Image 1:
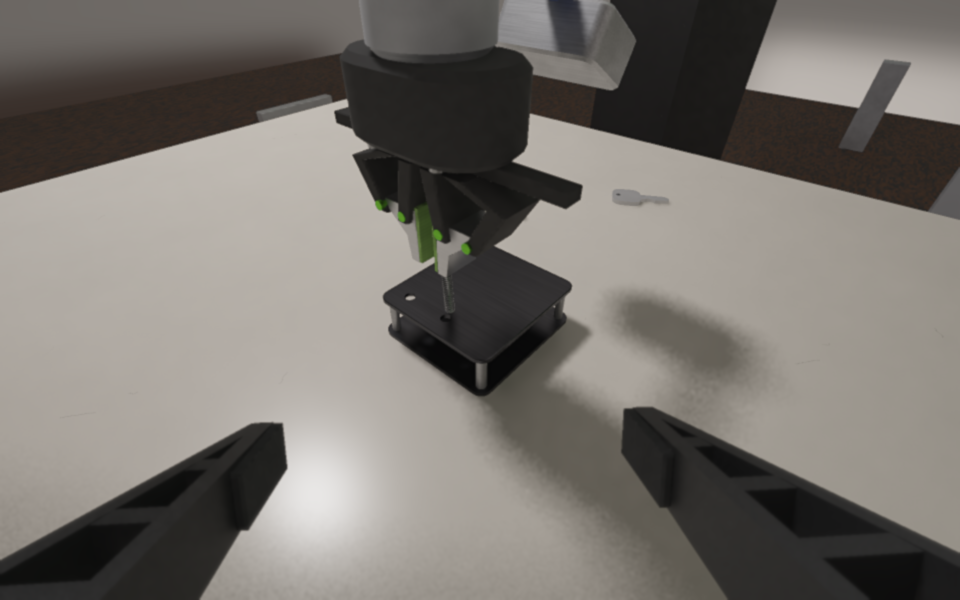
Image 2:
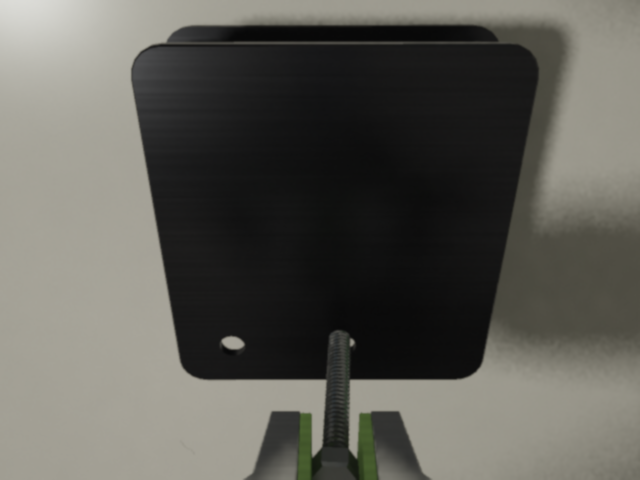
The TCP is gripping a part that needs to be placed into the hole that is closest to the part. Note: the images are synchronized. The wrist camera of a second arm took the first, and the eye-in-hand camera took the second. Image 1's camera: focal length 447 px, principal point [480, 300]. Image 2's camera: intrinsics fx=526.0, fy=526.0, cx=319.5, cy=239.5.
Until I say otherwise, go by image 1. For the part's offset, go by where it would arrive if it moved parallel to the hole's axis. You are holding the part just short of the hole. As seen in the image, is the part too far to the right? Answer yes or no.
Yes

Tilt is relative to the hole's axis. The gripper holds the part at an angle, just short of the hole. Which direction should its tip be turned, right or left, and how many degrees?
Left, 2 degrees

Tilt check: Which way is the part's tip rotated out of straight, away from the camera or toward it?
The tip is rotated 3° toward the camera.

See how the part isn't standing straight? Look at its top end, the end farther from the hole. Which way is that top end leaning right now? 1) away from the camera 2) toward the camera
1

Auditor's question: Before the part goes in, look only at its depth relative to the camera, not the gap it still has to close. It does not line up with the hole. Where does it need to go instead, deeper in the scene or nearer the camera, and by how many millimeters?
Nearer the camera, 3.5 mm

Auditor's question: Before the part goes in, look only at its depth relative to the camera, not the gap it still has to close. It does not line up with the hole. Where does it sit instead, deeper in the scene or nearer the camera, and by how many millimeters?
Deeper in the scene, 3.5 mm
